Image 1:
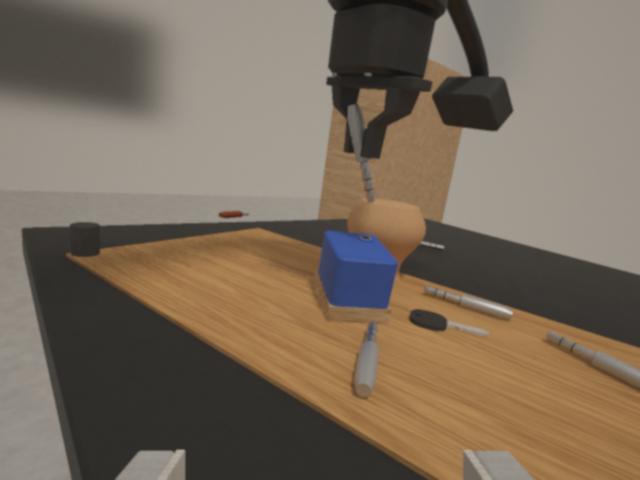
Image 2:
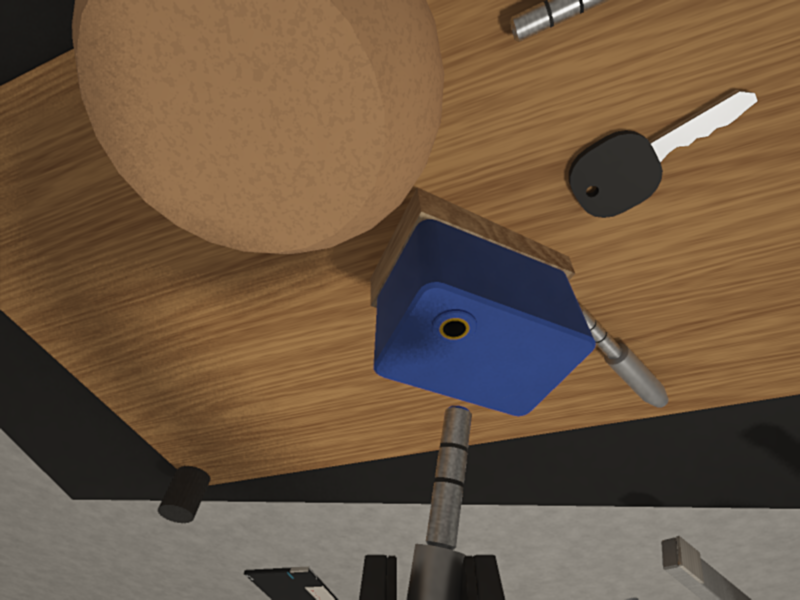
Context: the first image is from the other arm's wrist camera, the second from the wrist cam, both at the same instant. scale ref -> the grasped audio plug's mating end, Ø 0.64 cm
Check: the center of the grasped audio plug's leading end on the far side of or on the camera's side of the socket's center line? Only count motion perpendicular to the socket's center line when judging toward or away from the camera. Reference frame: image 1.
Far side
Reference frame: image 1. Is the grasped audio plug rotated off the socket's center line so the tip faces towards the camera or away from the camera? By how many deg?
4° away
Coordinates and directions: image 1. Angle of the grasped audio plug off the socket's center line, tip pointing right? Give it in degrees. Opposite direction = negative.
21
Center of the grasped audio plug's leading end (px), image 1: x=371, y=201
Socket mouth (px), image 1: x=365, y=237
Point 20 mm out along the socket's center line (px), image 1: x=371, y=211
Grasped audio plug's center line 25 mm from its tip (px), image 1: x=365, y=167
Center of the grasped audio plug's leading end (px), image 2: x=459, y=408
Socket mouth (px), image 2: x=454, y=328
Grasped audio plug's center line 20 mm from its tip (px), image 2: x=447, y=497
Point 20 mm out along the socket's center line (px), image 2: x=461, y=384
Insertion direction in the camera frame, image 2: [0.00, -0.65, 0.76]
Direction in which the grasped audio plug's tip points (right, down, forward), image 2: [0.19, -0.84, 0.51]
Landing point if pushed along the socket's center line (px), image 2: x=449, y=329
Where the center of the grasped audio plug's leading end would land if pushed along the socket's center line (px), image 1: x=364, y=237
